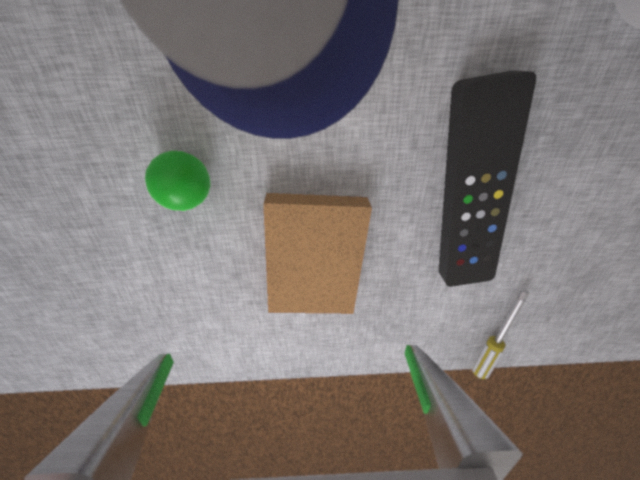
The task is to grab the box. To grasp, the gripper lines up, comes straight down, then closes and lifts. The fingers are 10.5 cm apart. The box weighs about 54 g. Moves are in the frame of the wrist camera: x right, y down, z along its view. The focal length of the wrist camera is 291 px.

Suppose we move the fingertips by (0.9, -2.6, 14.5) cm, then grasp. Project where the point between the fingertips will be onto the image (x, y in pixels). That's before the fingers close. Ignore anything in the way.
(315, 266)

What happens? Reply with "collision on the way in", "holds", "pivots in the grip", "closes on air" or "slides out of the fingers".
holds

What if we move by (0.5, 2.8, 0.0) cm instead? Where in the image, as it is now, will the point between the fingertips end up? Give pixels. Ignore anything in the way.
(300, 415)

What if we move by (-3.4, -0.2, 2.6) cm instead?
(232, 330)
